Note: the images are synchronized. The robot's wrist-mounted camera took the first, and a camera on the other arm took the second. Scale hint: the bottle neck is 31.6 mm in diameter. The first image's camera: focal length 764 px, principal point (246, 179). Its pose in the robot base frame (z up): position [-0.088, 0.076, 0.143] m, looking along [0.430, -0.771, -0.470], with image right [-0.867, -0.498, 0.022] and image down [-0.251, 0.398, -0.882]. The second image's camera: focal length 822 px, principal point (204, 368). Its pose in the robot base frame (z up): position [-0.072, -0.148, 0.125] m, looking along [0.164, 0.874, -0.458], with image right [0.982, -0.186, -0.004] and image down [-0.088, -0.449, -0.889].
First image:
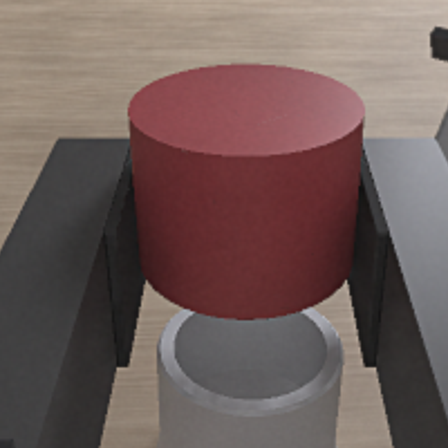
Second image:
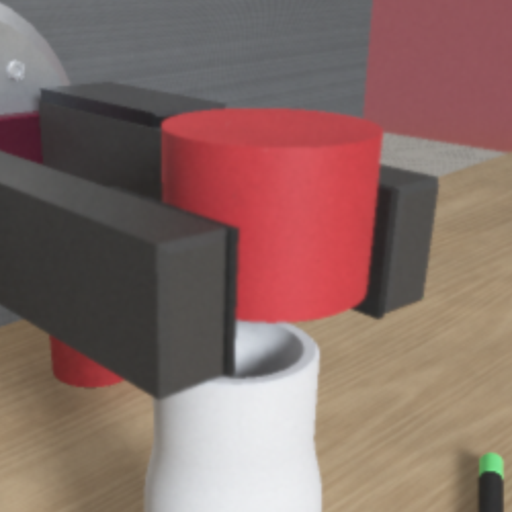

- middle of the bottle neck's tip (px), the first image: (250, 344)
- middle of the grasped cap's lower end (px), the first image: (246, 254)
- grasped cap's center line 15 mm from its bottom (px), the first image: (246, 174)
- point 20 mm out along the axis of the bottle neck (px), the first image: (253, 244)
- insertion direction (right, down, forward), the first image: [-0.02, 0.88, 0.47]
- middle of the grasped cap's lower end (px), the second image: (264, 284)
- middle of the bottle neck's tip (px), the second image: (234, 346)
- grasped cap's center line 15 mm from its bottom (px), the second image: (267, 199)
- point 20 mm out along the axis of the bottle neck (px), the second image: (236, 244)
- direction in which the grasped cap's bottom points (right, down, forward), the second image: [-0.01, 0.90, 0.44]
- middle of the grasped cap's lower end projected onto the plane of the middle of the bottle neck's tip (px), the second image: (261, 355)
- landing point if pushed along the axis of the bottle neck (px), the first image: (244, 320)
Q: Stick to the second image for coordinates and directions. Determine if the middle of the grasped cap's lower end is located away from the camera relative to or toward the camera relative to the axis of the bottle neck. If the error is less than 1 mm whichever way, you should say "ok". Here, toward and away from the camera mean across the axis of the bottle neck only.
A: toward
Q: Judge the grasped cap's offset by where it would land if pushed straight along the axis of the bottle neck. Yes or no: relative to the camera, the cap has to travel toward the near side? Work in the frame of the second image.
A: No
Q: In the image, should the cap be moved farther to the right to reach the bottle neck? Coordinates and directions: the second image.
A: No
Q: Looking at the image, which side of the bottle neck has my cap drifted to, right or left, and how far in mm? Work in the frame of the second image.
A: Right, 5.0 mm
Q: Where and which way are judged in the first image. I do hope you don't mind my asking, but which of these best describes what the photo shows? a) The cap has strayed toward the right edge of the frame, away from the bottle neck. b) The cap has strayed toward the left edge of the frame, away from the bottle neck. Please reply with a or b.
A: b
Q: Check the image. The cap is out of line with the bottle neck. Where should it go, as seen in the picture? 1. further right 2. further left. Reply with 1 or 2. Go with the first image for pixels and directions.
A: 1
